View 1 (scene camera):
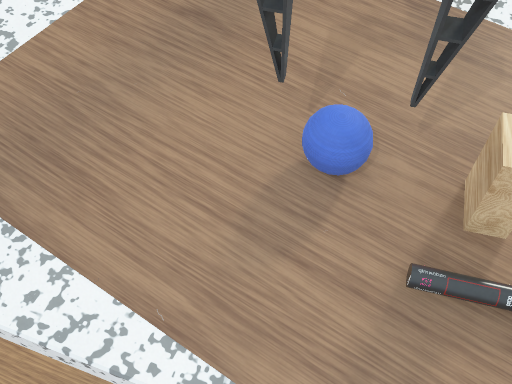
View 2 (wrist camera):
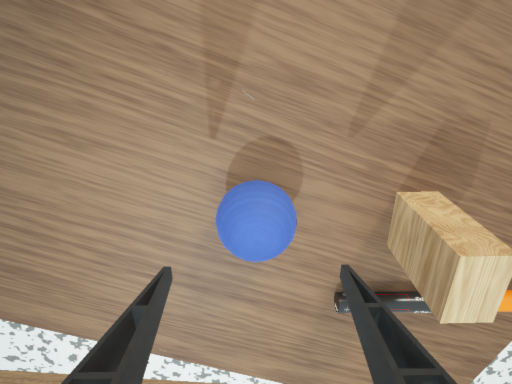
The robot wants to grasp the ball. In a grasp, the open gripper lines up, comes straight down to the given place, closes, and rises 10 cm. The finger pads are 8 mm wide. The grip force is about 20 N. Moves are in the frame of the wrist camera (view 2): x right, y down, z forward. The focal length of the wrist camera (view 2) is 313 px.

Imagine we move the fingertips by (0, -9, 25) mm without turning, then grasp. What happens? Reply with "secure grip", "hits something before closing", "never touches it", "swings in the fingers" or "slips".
slips

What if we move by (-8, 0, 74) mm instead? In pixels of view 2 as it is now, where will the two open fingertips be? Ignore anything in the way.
(187, 246) and (301, 245)

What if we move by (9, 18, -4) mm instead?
(189, 312) and (362, 310)

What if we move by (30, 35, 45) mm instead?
(238, 309) and (368, 307)

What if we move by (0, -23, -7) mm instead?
(167, 226) and (344, 224)

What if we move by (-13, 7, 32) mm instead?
(163, 270) and (302, 268)

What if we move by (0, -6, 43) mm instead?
(190, 244) and (321, 243)

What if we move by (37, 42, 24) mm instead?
(248, 335) and (394, 333)
